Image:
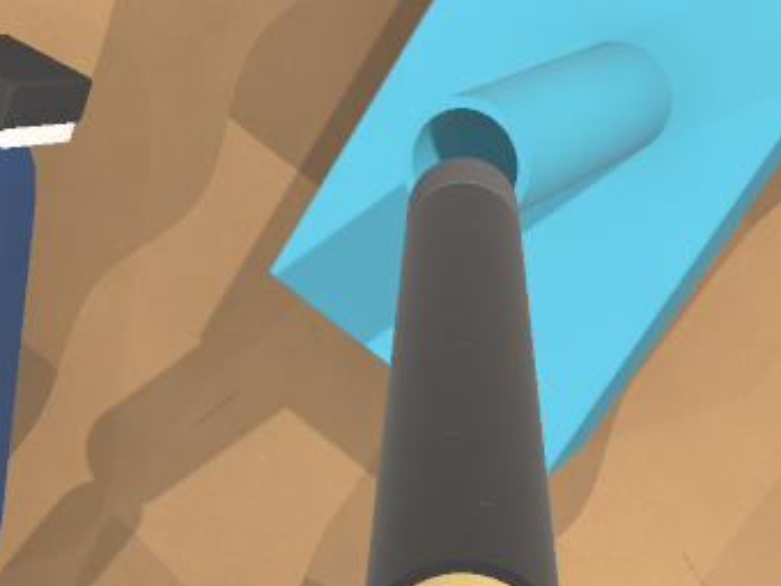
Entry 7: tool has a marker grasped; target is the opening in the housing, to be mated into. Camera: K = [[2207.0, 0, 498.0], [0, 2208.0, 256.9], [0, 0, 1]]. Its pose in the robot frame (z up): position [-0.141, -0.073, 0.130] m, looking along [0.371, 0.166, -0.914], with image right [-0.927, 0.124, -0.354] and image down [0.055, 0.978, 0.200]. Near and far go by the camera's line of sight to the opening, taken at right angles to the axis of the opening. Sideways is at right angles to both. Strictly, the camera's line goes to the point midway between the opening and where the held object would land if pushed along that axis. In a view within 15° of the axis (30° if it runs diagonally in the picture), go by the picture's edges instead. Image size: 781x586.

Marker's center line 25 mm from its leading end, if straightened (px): (373,253)

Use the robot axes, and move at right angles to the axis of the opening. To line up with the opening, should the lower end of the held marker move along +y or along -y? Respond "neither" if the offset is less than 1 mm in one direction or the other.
-y
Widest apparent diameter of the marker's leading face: 93 px
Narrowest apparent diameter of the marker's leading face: 90 px
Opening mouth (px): (464,164)

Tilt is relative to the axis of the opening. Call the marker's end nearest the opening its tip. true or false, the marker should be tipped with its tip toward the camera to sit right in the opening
true

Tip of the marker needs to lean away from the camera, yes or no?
No
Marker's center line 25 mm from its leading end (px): (462,264)
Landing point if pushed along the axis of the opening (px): (485,198)

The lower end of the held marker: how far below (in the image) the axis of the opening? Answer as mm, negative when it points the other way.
4.6
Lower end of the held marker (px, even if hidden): (463,209)

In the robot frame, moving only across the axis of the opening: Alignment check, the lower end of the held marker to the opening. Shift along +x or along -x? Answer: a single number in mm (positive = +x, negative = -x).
2.0

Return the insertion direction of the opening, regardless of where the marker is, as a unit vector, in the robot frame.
[0.00, 0.00, -1.00]
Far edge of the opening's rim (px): (417,186)

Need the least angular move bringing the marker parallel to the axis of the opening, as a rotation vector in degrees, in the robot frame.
[5, 21, 0]
